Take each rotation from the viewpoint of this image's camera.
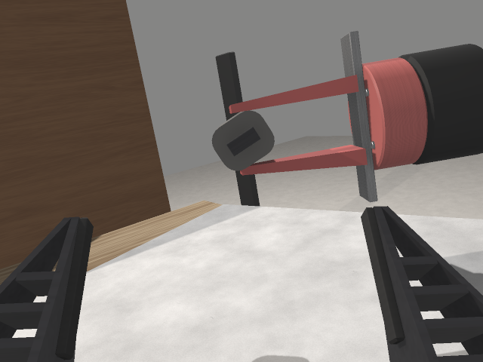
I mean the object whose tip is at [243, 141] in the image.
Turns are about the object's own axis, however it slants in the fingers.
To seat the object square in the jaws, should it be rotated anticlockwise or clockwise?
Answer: clockwise
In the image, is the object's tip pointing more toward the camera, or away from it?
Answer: toward
